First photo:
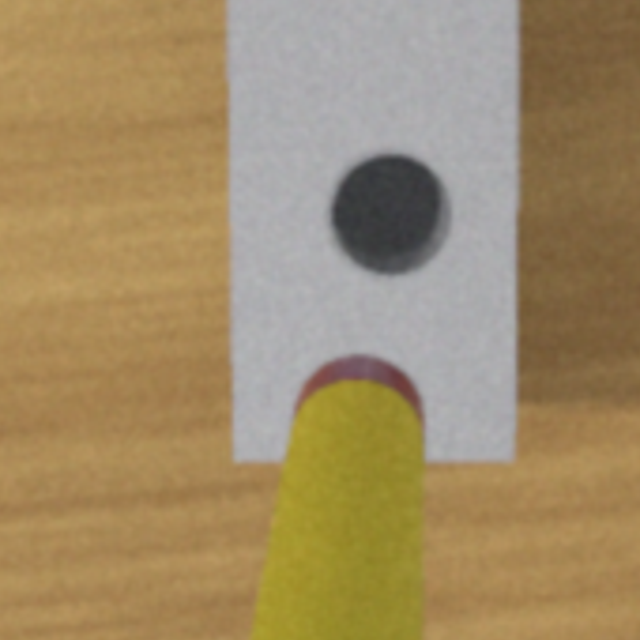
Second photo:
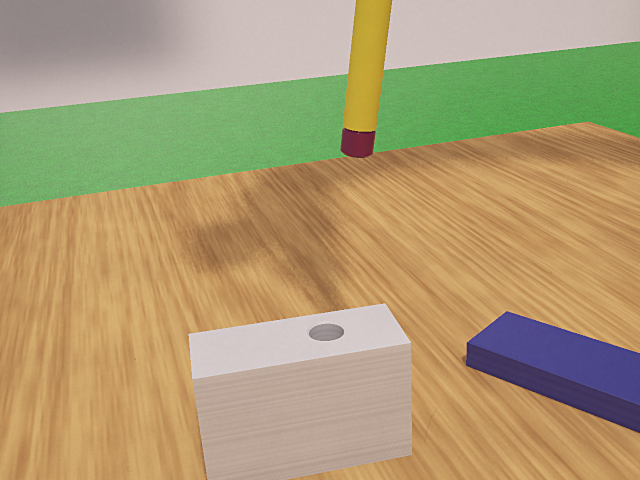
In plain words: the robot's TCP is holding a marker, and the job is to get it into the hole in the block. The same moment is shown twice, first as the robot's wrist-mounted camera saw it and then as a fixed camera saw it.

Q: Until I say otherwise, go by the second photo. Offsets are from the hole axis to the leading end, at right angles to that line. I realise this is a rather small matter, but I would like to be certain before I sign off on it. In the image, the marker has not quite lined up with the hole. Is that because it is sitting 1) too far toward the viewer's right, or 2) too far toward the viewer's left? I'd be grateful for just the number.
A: 1
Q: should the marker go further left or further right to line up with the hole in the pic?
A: further left
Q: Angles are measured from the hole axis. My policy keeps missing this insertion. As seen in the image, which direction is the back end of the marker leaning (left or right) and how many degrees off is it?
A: Right, 8 degrees
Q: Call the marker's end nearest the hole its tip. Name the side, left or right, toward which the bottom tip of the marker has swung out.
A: left
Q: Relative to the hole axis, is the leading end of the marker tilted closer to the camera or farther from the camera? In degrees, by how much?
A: Farther, 1°
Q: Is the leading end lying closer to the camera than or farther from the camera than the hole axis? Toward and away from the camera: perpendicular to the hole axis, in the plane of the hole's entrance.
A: Closer
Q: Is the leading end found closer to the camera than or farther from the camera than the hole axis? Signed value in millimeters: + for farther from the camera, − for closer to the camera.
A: -2
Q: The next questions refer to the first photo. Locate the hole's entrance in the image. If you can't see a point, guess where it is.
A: [391, 215]
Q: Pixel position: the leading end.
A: [359, 415]
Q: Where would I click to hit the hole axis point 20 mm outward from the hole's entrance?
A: [396, 225]
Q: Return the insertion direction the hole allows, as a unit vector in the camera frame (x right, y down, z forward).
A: [-0.03, -0.20, 0.98]
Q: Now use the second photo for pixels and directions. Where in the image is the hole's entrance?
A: [326, 330]
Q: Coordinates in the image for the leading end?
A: [356, 153]
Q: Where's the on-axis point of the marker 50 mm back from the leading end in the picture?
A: [372, 14]
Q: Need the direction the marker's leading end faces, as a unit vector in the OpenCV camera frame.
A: [-0.09, 0.91, 0.39]
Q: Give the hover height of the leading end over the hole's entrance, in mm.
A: 76 mm
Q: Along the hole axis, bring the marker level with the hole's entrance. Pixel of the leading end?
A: [363, 331]
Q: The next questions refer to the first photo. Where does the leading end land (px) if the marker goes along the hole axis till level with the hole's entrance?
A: [349, 333]
